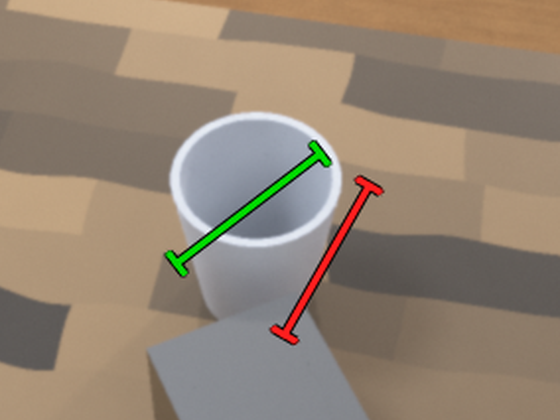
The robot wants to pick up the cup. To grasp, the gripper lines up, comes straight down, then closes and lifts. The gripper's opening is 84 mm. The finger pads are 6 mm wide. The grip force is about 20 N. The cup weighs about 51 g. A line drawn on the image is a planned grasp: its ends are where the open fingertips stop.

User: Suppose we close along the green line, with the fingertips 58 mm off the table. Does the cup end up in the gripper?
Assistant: Yes.
